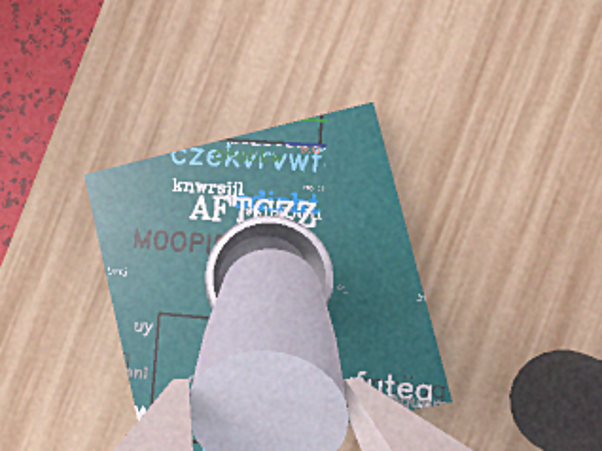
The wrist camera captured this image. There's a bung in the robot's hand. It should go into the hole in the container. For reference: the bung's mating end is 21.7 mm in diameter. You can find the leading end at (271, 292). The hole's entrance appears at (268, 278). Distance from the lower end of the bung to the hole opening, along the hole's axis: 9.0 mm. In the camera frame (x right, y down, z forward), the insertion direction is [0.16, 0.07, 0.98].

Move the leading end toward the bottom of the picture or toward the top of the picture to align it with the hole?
Up
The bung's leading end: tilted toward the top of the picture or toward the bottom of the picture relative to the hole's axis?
Up
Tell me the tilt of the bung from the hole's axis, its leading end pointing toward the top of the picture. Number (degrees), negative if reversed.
29.9
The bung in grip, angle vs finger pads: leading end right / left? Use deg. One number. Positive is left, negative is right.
-7.9
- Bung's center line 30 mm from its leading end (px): (267, 391)
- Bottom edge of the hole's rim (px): (269, 334)
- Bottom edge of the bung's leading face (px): (272, 333)
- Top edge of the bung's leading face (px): (269, 249)
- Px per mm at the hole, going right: 5.1
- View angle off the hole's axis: 2.0°
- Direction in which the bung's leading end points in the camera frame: [0.19, -0.43, 0.88]
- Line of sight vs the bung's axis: 30.0°
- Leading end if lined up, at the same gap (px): (270, 277)
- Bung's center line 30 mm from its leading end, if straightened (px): (277, 292)
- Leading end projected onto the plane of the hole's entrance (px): (269, 292)
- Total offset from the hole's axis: 2.8 mm
